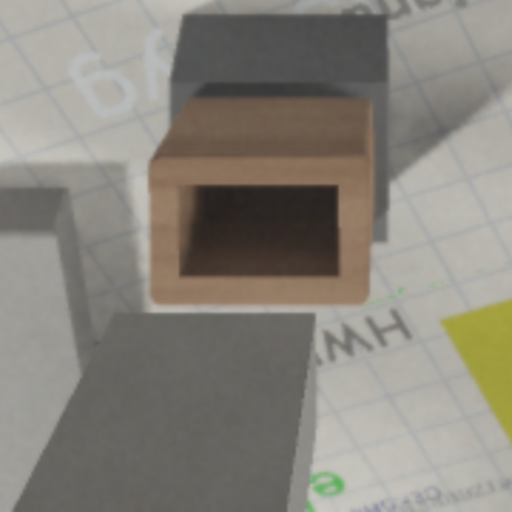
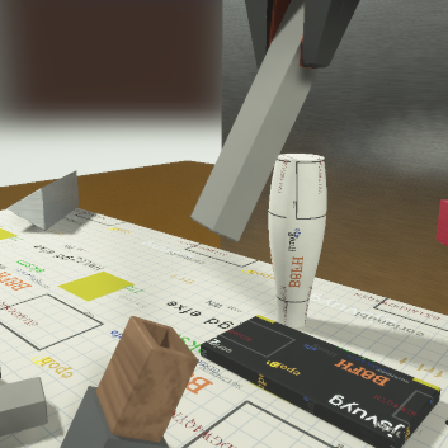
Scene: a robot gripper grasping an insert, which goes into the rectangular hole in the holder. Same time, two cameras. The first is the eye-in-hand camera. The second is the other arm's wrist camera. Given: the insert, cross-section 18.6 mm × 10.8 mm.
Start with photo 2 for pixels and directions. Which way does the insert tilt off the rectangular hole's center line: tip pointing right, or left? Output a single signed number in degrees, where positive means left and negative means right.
0.0
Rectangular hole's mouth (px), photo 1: [258, 231]
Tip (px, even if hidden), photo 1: [216, 368]
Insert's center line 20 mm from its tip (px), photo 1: [186, 468]
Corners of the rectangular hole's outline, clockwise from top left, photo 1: [177, 184], [339, 184], [339, 277], [178, 277]
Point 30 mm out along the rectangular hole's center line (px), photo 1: [231, 324]
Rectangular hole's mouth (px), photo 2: [163, 336]
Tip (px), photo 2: [213, 230]
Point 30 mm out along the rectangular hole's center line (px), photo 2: [200, 258]
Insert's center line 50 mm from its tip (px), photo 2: [275, 97]
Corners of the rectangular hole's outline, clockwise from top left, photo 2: [141, 321], [168, 328], [187, 353], [158, 345]
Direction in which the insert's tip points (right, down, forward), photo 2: [-0.42, 0.91, 0.03]
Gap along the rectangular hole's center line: 40.9 mm
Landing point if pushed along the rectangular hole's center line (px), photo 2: [163, 336]
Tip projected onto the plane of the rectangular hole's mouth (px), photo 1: [256, 231]
